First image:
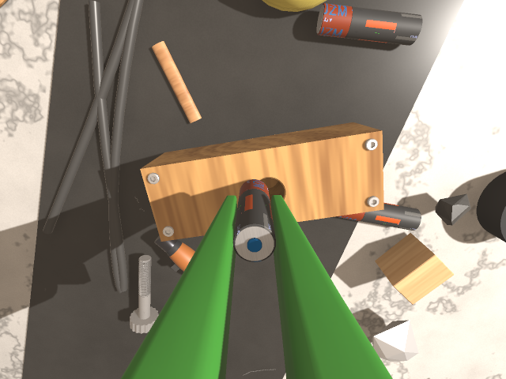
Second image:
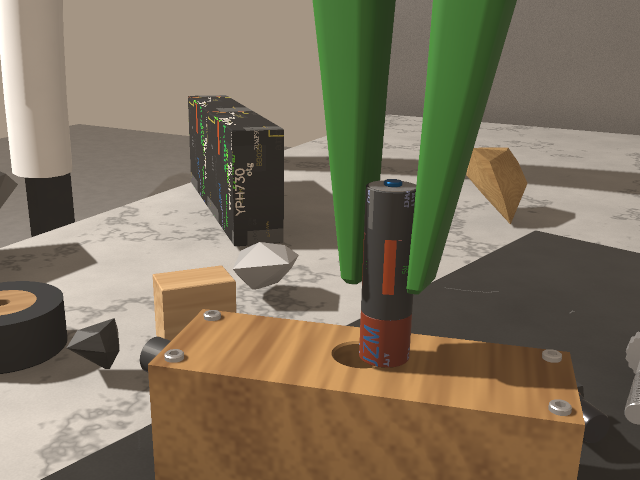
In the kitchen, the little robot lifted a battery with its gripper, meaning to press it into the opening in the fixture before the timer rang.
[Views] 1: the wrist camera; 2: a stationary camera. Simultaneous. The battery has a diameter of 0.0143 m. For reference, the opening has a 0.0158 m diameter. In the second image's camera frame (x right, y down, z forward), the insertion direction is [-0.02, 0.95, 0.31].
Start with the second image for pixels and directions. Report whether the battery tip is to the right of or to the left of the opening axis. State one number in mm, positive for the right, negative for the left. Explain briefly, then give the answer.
Leading end at [384, 356], opening at [360, 354]
Gap along the axis ≈ 0.9 mm
Pushed straight in, it lands at [383, 359]
Its miss has a component of 23.3 px to the right
Scale that way ≈ 3.49 px/mm
Offset = 23.3 / 3.49 = 6.7 mm
Final answer: 6.7
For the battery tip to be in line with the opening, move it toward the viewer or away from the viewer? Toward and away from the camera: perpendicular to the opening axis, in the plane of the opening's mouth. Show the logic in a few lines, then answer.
The second image: leading end at [384, 356], opening at [360, 354]
The first image: leading end at [254, 192], opening at [268, 193]
Let g be the gap along the axis, d the offset away from the second image's camera, and s the offset to the right in the second image
s ≈ 6.7 mm
In the second image it looks -0.4 mm out along the axis: 0.89 g + 0.46 d - 0.01 s = -0.4
In the first image it looks -1.2 mm out along the axis: 0.33 g + 0.93 d + 0.14 s = -1.2
Solving: g = 1.0 mm, d = -2.7 mm
Final answer: away
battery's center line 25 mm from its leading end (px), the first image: [254, 213]
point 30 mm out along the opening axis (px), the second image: [364, 256]
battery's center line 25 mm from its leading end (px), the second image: [388, 274]
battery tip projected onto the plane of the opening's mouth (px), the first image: [254, 192]
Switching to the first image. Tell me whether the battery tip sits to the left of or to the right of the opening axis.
left
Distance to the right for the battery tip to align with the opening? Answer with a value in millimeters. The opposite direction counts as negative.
7.1
